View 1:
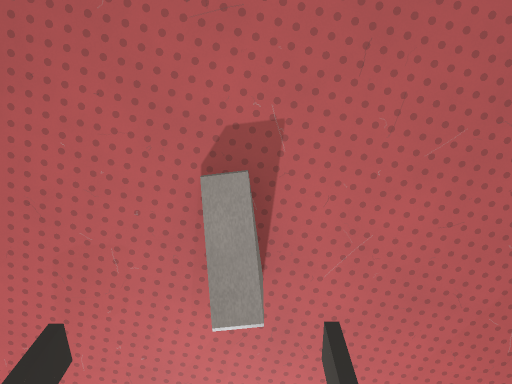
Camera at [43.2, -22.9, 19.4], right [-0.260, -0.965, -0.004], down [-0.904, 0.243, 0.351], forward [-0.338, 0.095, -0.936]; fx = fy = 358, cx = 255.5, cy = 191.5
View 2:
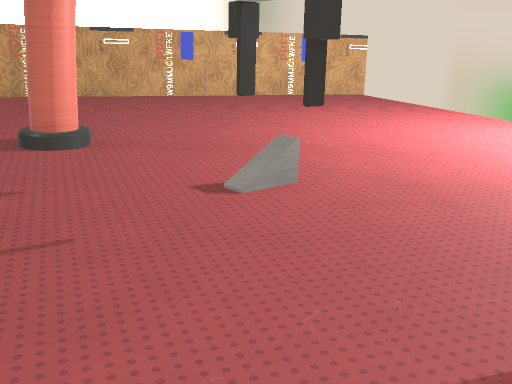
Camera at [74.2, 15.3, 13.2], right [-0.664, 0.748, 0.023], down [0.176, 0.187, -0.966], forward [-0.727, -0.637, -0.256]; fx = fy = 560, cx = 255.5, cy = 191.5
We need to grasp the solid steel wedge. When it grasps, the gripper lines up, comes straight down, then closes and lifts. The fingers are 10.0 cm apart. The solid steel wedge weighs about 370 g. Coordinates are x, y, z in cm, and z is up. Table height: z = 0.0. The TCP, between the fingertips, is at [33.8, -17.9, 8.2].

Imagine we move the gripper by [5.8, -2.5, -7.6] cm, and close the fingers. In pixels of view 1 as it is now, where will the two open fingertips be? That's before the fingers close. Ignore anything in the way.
[136, 142] and [323, 140]

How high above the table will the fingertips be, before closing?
0.5 cm

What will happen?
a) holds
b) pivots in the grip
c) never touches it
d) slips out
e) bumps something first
c
